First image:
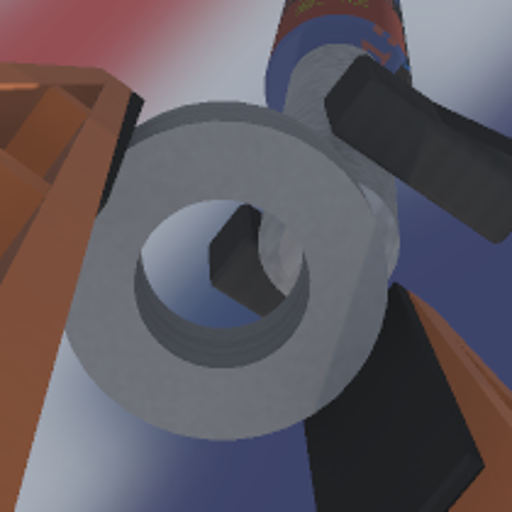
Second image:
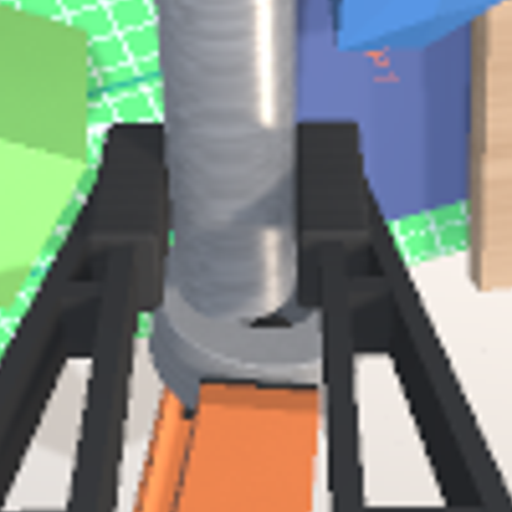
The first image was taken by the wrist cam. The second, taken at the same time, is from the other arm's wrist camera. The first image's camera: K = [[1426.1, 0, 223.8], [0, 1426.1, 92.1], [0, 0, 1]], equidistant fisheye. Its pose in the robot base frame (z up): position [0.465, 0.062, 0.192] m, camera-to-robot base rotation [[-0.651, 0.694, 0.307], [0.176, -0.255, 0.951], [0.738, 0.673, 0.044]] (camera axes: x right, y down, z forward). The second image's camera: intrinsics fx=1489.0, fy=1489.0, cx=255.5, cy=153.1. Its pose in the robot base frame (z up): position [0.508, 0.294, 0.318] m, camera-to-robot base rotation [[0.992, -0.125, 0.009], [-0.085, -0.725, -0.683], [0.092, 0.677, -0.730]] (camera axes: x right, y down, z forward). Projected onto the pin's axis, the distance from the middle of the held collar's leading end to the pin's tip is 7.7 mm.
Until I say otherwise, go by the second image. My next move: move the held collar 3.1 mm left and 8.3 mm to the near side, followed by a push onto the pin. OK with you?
Not yet. Tilt the held collar's back end 8 deg right, pivoting on its leading end. Then make that move, and slide it straight on.

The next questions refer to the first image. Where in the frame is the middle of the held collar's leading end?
(222, 251)

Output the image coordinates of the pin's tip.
(328, 252)

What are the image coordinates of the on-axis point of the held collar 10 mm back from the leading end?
(222, 285)

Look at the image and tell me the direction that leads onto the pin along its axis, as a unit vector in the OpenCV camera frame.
[0.09, -0.24, 0.97]

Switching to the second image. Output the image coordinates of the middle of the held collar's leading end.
(264, 286)

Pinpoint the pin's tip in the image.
(236, 291)

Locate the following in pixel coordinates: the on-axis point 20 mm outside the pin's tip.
(242, 415)

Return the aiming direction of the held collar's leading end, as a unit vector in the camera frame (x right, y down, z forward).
[0.12, -0.77, -0.63]

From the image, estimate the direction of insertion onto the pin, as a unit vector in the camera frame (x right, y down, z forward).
[-0.02, -0.77, -0.64]

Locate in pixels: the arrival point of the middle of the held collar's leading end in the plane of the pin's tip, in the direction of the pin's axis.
(263, 236)

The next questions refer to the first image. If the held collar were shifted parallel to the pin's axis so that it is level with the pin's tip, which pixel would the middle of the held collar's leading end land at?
(230, 219)

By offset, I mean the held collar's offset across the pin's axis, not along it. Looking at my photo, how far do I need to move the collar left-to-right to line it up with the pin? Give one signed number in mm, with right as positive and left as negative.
+8.7 mm

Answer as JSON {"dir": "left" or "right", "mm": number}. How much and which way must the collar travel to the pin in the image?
{"dir": "right", "mm": 8.7}
